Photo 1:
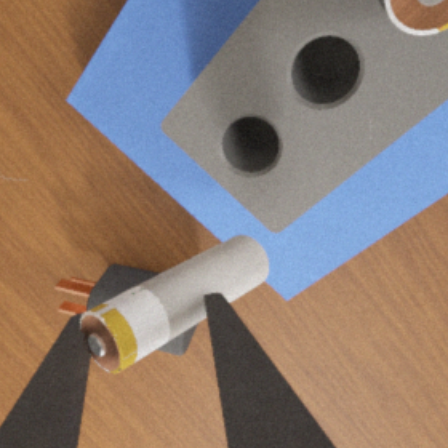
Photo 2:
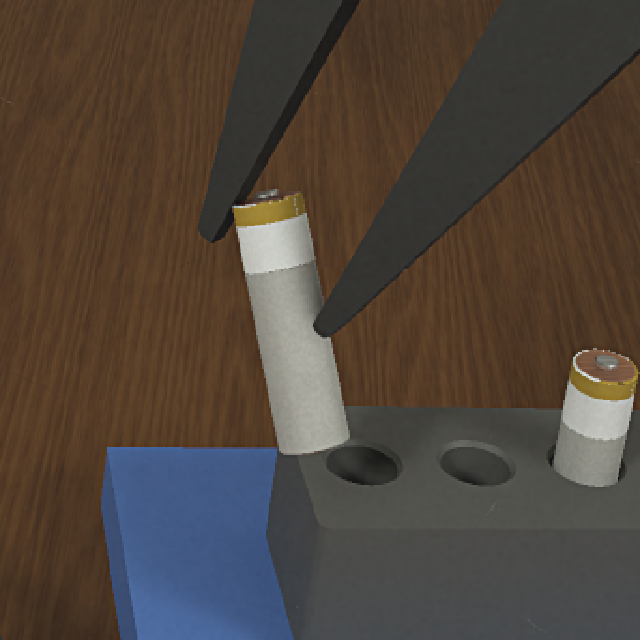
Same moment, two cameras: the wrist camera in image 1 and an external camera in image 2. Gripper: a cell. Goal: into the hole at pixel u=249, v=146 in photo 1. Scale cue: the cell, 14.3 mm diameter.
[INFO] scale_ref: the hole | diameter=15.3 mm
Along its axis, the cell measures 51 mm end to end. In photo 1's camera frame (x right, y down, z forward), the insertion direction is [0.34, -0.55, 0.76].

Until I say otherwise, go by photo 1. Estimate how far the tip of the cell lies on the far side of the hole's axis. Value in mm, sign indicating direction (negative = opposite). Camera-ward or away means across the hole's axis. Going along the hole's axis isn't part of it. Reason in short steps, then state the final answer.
Photo 1: tip at (247, 259), hole at (249, 146)
Photo 2: tip at (314, 445), hole at (362, 461)
Let g be the gap along the axis, d the offset away from photo 1's camera, and s the offset to the right in photo 1
s ≈ 11.7 mm
In photo 1 it looks 25.4 mm out along the axis: 0.38 g + 0.92 d - 0.1 s = 25.4
In photo 2 it looks 1.5 mm out along the axis: 0.85 g - 0.33 d - 0.41 s = 1.5
Solving: g = 16.0 mm, d = 22.3 mm
Final answer: 22.3
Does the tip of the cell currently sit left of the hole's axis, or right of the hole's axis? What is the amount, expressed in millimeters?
Right, 11.7 mm
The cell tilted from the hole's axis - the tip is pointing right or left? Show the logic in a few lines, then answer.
Tip at (247, 259)
50 mm back along its center line: (99, 343)
If it were straight, that would be at (195, 396)
The difference has a component of 111.1 px left
At about 5.02 px/mm, that's 111.1 / 5.02 = 22.1 mm
Its back end leans asin(22.1 / 50) = 26° that way, so its tip points right
Final answer: Right
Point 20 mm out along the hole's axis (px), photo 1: (232, 176)
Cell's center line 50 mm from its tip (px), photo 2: (266, 197)
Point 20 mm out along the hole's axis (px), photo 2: (375, 378)
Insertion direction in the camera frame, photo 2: [-0.13, 0.95, 0.30]
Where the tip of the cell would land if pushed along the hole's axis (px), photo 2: (304, 514)
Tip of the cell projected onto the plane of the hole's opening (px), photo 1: (258, 230)
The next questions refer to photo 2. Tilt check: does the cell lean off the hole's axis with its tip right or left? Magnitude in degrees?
Right, 20 degrees
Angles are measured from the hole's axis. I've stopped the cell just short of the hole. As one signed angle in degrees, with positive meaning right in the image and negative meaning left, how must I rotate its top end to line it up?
20°
